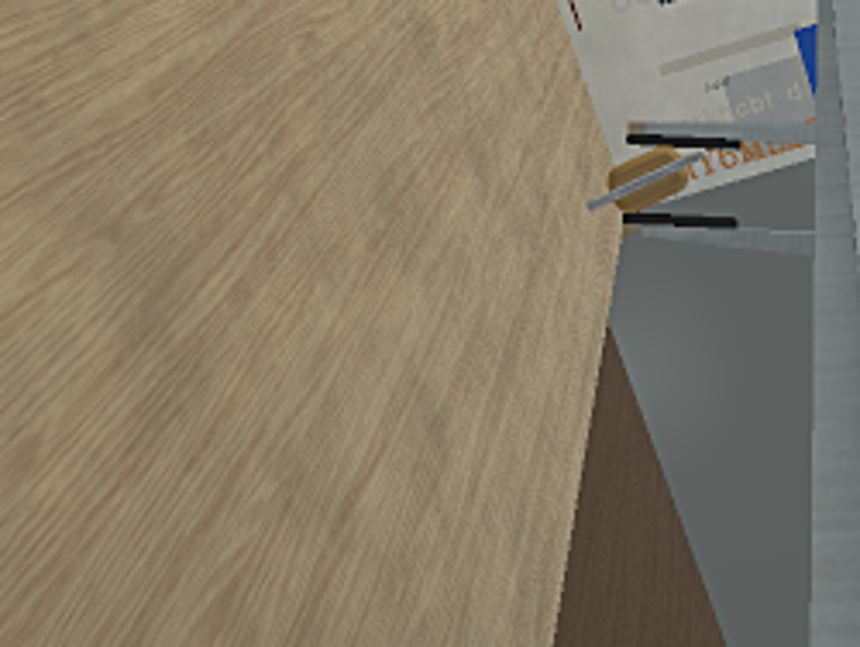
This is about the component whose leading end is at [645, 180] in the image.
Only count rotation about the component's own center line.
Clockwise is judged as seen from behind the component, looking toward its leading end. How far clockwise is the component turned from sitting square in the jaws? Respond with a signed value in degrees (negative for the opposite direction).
28

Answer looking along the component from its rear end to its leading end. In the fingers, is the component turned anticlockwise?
no
